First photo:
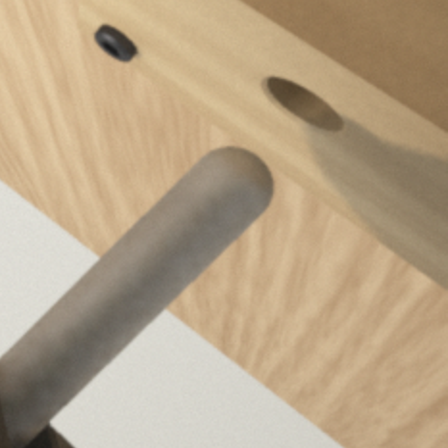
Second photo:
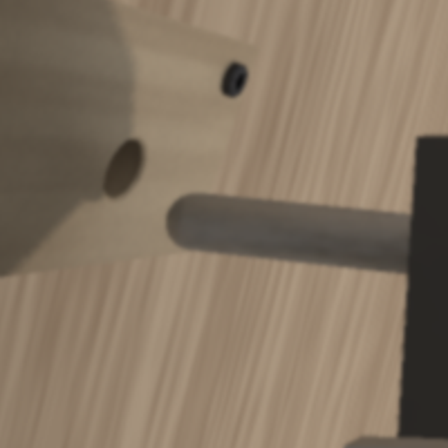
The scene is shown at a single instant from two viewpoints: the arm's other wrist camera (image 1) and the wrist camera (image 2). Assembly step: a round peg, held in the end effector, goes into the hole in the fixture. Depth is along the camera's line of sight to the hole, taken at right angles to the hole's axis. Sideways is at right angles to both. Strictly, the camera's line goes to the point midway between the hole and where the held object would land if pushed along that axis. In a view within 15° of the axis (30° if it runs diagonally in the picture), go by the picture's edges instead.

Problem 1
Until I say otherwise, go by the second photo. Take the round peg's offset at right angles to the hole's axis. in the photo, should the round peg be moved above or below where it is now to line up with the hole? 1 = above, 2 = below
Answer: 1

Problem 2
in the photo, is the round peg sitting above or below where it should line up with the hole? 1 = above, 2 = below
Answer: 2

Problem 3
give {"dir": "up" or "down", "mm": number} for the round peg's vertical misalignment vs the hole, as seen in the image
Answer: {"dir": "down", "mm": 3.4}

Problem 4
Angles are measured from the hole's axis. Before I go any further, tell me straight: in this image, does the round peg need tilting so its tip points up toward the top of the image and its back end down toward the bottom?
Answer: Yes

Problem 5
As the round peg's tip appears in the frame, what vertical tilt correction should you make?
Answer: Tip tilted up

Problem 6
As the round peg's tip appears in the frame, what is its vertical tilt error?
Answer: Tip tilted down

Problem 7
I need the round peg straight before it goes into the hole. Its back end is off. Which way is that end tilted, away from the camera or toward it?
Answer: Away from the camera.

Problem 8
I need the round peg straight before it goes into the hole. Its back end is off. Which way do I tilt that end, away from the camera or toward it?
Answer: Toward the camera.

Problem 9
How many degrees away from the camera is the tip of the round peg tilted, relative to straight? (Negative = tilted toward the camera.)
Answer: -3.7°
